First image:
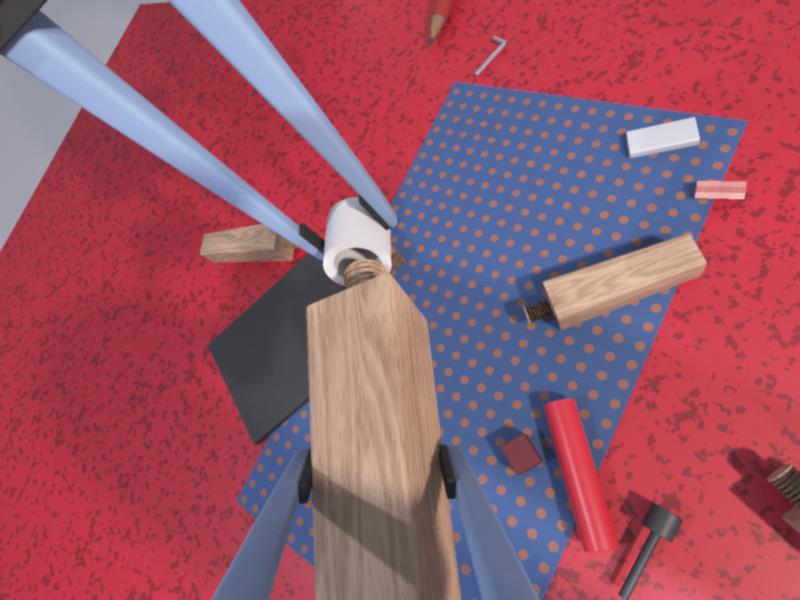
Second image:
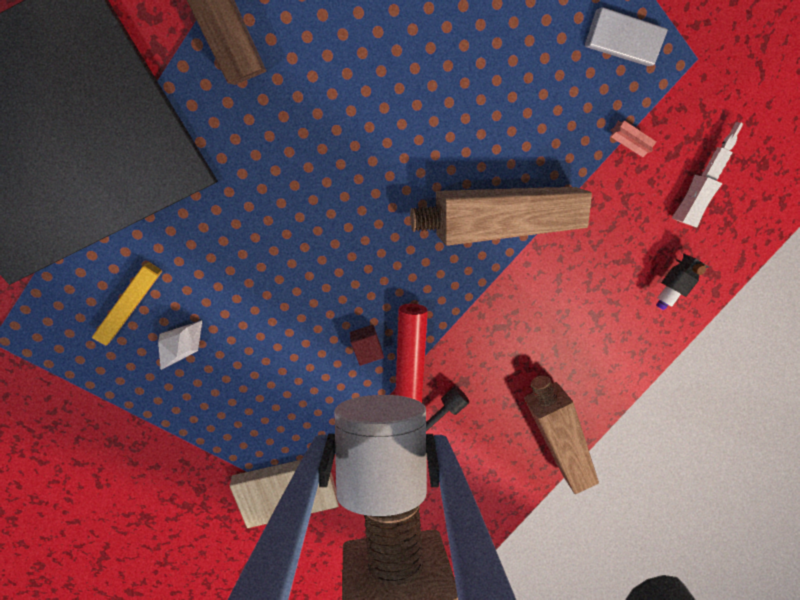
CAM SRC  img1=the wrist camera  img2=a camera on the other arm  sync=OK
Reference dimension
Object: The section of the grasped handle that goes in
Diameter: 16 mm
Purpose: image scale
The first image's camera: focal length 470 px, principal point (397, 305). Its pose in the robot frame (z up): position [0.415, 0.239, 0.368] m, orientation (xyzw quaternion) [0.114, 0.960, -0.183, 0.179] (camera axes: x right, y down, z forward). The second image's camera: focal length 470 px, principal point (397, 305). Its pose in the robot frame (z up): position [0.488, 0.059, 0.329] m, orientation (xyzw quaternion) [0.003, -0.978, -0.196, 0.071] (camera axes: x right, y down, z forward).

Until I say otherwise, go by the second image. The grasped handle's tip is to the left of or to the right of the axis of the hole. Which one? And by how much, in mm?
right, 2.6 mm

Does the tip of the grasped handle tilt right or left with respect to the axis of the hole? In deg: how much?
left, 3 degrees

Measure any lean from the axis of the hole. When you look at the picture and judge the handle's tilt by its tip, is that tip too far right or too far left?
The tip is too far left.

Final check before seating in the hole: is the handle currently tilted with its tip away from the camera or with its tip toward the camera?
It is tilted with its tip 2° toward the camera.

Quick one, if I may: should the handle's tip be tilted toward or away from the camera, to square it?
Away

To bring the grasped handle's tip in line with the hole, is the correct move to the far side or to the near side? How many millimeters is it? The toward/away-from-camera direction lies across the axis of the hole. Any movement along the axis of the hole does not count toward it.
near side, 1.5 mm

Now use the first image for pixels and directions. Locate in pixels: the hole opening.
(357, 265)

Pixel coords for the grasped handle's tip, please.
(365, 273)

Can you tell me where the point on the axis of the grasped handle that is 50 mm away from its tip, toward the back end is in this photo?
(375, 398)

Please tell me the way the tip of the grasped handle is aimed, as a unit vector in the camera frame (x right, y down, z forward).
[-0.10, -0.77, 0.63]

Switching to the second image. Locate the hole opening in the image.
(381, 492)

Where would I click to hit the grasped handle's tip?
(391, 503)

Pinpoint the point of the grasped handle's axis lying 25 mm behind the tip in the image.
(397, 585)

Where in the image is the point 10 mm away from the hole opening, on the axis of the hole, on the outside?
(382, 526)

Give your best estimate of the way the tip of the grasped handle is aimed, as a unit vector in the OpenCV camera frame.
[-0.07, -0.99, -0.13]

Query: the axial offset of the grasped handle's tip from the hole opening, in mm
4.2 mm

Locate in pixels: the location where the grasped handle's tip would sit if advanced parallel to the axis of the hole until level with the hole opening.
(391, 489)

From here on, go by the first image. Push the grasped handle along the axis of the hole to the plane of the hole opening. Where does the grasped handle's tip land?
(365, 265)

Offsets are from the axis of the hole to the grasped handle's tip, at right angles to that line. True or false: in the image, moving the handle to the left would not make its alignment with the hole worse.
True
